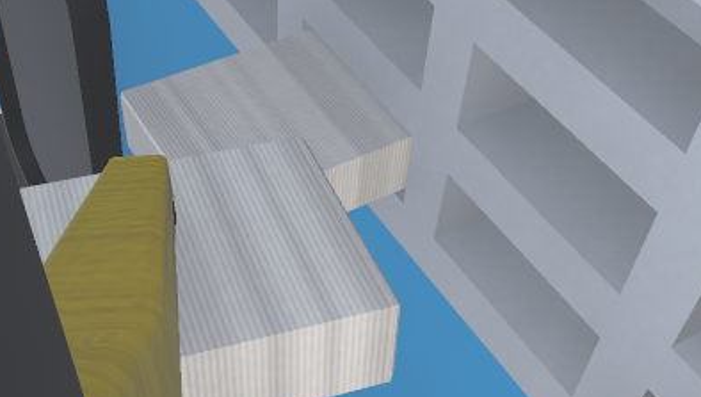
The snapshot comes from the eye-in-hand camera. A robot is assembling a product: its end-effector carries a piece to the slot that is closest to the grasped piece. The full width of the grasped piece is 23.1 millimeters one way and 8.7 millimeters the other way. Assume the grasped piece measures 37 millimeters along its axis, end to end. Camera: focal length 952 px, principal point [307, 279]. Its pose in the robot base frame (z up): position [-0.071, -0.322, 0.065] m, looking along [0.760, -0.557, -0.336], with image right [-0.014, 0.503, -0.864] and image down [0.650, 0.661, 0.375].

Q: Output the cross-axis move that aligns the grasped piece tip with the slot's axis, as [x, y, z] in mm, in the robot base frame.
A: [0.0, 0.0, 0.0]
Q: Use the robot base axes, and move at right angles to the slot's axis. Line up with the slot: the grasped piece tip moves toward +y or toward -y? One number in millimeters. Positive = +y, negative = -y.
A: 0.0
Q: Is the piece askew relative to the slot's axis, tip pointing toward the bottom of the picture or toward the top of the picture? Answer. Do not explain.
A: down
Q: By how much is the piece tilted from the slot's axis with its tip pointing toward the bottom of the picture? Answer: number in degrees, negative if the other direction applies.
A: 10
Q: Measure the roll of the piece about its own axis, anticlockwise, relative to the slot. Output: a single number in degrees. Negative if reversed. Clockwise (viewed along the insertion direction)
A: 8
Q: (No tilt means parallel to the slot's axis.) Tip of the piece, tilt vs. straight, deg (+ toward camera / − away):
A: 6°
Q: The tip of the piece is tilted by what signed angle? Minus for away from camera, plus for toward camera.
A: +6°
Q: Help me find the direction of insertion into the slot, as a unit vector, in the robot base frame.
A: [0.00, 0.00, -1.00]
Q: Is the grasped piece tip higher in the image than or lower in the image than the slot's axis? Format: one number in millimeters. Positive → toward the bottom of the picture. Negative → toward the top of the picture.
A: 0.0
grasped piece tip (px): [346, 250]
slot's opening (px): [544, 165]
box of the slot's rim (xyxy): [456, 42, 658, 295]
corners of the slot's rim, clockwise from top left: [473, 42], [658, 212], [619, 295], [456, 128]
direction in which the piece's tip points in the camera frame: [0.95, -0.21, 0.24]
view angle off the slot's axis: 55°
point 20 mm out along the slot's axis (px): [365, 242]
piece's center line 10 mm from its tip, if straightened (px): [243, 294]
